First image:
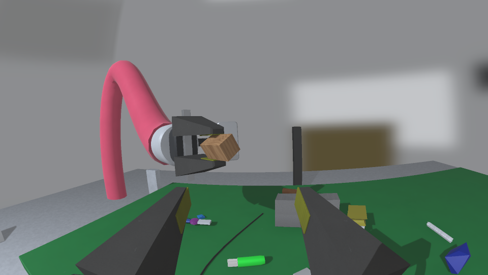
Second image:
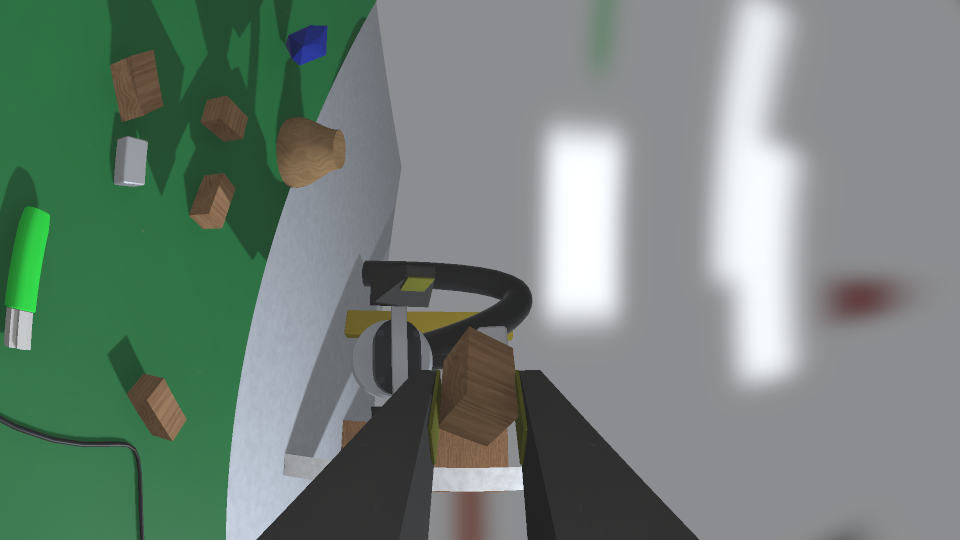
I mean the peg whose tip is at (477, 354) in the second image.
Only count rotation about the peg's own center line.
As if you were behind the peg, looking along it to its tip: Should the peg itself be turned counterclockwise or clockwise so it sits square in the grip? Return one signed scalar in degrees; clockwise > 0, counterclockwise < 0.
-32

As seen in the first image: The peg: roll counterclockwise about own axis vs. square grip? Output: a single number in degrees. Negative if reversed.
32
